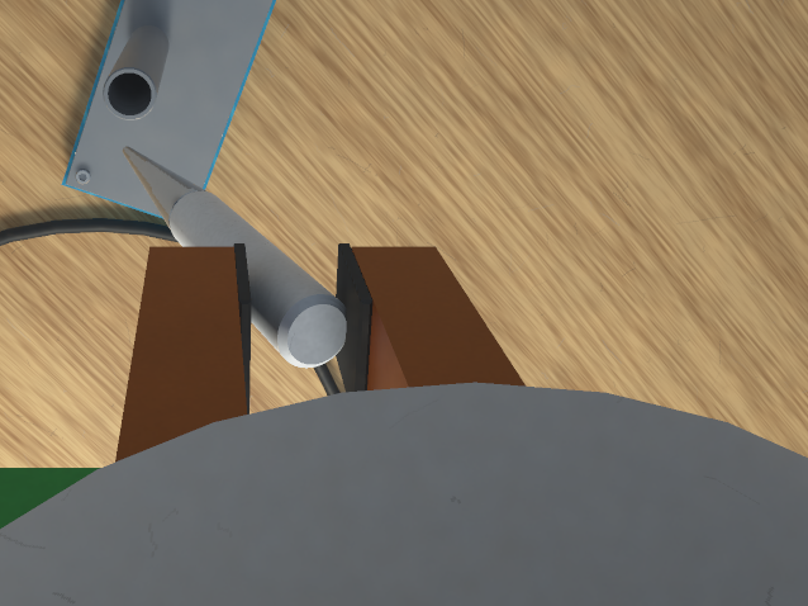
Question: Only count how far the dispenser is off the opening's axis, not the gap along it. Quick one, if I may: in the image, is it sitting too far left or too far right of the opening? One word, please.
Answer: right
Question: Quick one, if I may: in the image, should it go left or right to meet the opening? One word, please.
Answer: left
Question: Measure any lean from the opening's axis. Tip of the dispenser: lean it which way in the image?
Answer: Right
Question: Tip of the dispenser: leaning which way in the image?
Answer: Left
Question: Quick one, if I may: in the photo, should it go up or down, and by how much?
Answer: Up, 5 mm
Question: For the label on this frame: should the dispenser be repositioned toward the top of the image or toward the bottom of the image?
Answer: Top
